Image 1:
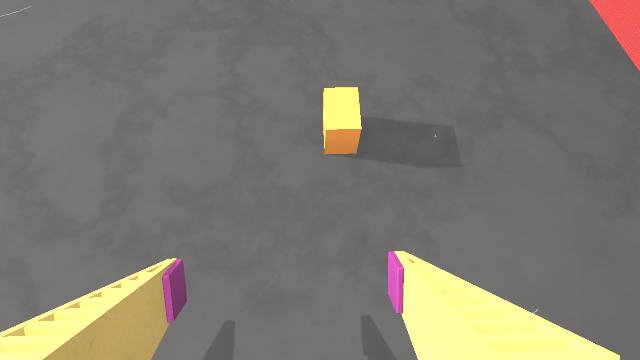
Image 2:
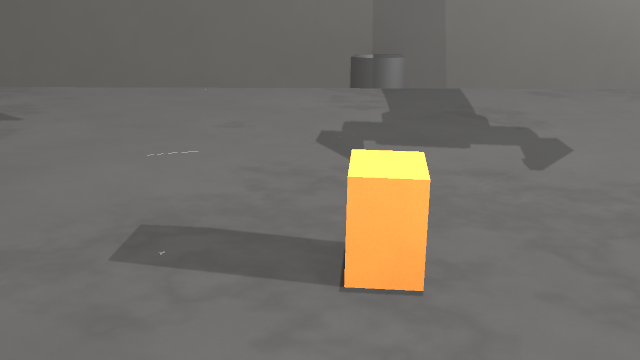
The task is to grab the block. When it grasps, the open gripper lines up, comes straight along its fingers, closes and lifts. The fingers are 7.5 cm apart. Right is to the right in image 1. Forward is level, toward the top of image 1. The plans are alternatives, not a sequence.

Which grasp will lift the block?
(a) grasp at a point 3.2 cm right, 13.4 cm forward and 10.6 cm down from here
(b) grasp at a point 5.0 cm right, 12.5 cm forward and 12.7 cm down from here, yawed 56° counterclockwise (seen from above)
(a)
